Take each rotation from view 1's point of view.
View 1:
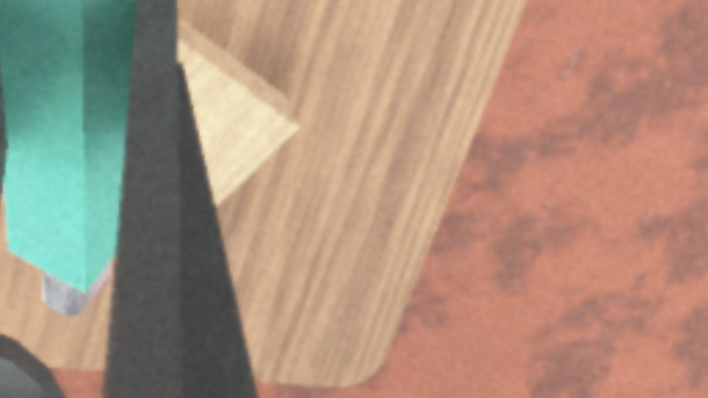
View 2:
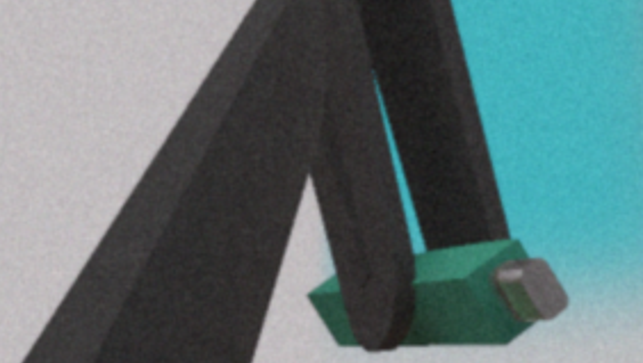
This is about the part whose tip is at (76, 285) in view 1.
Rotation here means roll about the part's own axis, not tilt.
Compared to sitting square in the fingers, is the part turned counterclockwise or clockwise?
Clockwise
